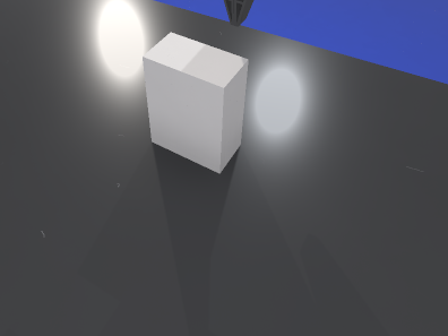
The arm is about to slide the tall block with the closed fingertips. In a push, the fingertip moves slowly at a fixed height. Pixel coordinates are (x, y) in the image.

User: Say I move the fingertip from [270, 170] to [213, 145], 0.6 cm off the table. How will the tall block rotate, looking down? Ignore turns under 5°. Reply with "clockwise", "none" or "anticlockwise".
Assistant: none
